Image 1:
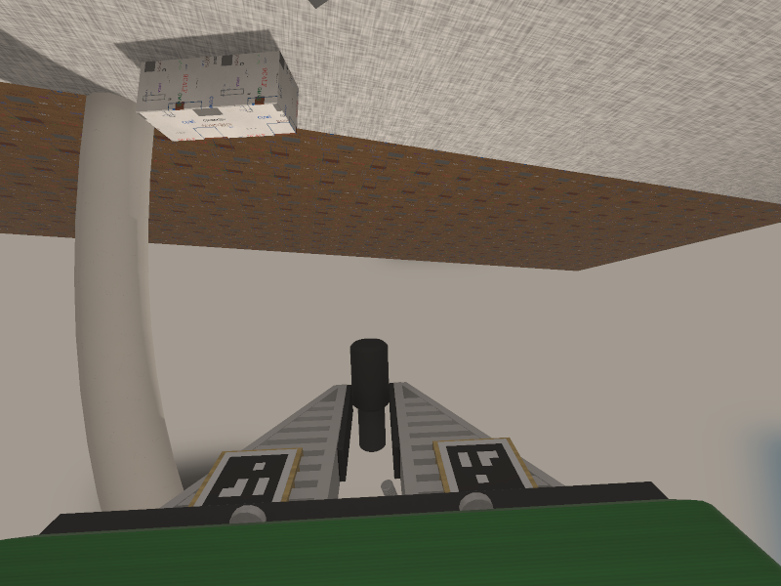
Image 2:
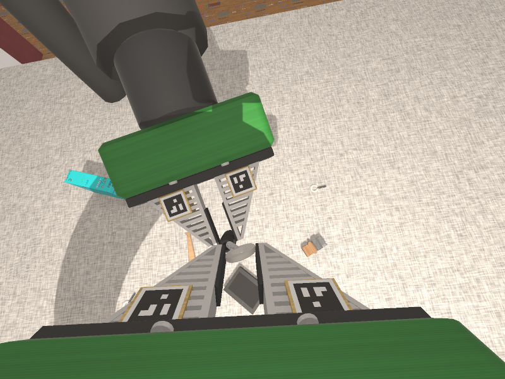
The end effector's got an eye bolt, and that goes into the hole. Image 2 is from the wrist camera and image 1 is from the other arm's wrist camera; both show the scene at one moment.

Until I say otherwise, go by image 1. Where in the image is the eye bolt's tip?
(386, 484)

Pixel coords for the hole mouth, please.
(372, 444)

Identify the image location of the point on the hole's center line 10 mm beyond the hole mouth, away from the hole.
(373, 474)

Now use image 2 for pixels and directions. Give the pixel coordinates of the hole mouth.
(226, 246)

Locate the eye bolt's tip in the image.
(229, 244)

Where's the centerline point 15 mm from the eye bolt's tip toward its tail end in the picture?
(236, 249)

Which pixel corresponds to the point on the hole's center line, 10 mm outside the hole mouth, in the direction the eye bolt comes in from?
(224, 250)

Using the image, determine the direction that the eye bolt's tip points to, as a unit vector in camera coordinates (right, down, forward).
[-0.34, 0.07, 0.94]

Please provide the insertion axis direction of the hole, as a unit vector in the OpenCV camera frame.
[-0.03, 0.04, 1.00]

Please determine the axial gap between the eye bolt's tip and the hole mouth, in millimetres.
11.9

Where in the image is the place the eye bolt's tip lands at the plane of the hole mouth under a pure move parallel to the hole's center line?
(230, 240)

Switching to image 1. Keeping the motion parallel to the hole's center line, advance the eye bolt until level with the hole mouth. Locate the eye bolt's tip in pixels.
(385, 448)

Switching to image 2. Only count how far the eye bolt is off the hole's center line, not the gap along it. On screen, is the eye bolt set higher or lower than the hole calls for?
higher

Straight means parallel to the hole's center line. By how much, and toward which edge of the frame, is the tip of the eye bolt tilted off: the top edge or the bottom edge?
1.6° toward the bottom edge

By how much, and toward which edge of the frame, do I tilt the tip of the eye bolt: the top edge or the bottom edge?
1.6° toward the top edge

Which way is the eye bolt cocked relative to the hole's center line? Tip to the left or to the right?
left

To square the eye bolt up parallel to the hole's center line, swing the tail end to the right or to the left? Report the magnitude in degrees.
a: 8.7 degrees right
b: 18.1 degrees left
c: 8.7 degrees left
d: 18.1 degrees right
b

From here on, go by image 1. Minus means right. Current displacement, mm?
-3.8 mm

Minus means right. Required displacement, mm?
3.8 mm
